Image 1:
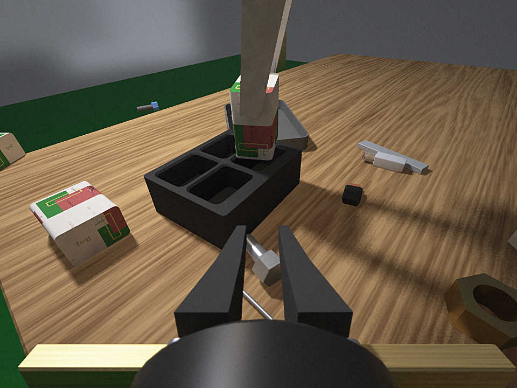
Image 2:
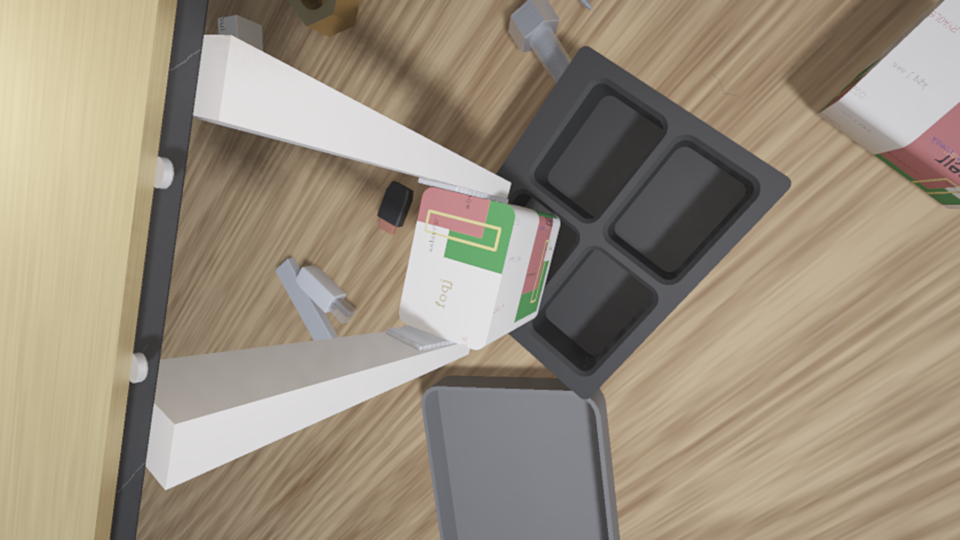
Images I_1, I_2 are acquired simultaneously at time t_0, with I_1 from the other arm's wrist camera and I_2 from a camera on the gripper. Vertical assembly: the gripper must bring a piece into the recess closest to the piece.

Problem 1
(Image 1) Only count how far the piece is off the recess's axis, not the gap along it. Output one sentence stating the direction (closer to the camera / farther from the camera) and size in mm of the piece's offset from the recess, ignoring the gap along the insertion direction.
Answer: The piece is 1.7 mm farther from the camera.

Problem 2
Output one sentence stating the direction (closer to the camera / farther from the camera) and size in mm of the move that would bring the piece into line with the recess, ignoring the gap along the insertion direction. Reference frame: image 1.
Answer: Move it 1.7 mm closer to the camera.

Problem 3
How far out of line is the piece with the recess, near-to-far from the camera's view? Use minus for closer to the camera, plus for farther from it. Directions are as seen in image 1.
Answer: +1.7 mm

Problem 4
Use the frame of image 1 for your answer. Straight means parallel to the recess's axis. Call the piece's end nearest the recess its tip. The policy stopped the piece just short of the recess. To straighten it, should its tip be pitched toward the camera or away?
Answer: Its tip should be pitched toward the camera.

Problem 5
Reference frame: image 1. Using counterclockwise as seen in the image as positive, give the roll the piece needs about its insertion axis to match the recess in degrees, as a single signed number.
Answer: -24

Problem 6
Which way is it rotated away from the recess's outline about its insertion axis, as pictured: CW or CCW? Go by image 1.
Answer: CCW

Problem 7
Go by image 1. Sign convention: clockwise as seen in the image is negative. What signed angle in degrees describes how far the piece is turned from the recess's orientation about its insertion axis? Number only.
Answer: 24
